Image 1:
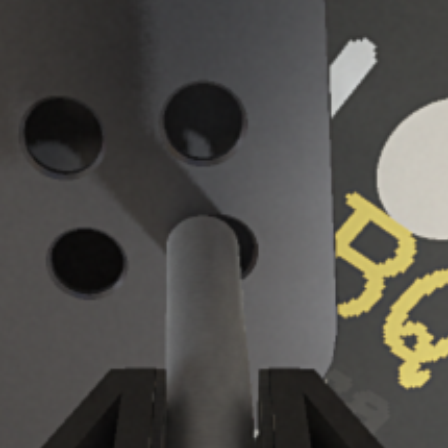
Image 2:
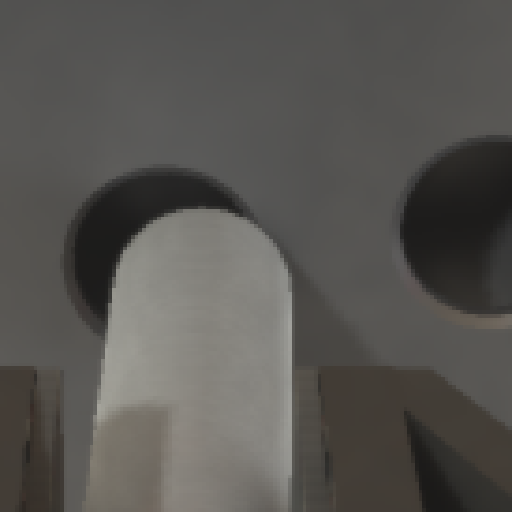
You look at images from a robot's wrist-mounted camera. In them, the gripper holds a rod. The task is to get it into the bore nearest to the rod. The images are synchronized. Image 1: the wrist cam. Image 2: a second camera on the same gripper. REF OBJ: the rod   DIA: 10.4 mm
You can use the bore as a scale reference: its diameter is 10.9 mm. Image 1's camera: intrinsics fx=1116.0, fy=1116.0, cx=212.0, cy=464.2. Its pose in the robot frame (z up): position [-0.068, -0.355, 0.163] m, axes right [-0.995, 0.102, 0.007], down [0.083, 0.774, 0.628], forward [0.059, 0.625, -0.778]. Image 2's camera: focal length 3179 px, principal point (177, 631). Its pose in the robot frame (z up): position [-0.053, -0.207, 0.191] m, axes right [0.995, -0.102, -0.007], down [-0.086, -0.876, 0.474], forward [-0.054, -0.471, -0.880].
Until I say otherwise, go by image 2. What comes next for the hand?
Move the rod 2 mm left and 1 mm to the near side. Then guide it straight in.
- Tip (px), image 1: (202, 248)
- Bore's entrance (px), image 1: (217, 251)
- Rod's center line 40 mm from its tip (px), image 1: (209, 419)
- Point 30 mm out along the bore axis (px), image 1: (219, 366)
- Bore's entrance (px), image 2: (164, 264)
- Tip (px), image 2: (201, 292)
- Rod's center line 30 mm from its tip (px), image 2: (189, 502)
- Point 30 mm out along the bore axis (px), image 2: (158, 485)
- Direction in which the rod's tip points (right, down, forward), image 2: [0.03, -0.45, 0.89]
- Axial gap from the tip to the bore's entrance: 1 mm
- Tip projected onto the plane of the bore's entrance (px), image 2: (201, 284)
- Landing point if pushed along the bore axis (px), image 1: (202, 244)
